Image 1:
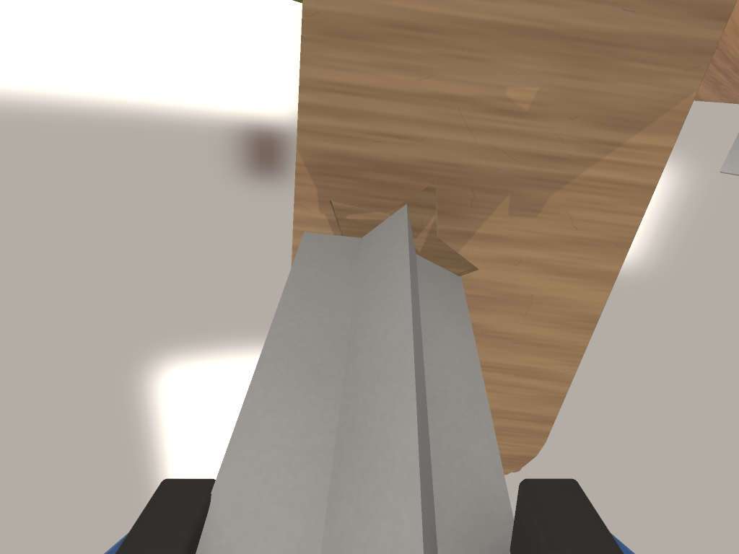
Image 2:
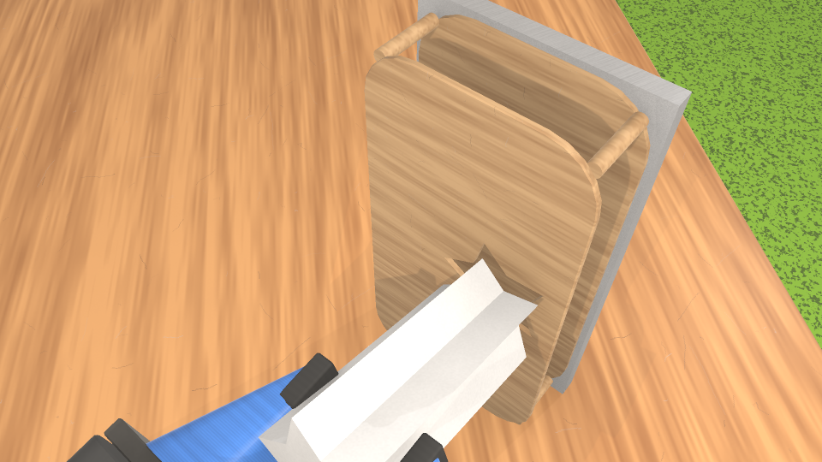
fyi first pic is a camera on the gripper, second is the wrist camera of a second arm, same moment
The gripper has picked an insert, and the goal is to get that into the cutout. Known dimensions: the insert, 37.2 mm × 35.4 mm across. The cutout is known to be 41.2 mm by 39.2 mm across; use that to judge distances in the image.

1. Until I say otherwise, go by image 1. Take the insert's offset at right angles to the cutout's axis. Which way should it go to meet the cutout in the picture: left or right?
Right

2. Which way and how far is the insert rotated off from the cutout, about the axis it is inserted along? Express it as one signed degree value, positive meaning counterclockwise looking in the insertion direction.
+7.2°

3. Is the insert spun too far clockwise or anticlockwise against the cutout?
anticlockwise

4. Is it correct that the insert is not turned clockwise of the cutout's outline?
Yes

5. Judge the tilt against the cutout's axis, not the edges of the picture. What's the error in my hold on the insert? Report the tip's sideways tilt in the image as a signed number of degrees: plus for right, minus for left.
2.8°

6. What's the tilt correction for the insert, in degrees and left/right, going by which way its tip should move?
2.8° left

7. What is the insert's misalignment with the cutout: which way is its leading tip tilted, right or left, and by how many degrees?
Right, 2.8 degrees

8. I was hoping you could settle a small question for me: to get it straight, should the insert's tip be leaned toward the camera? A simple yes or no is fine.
No

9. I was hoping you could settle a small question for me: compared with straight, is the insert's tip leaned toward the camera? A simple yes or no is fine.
Yes
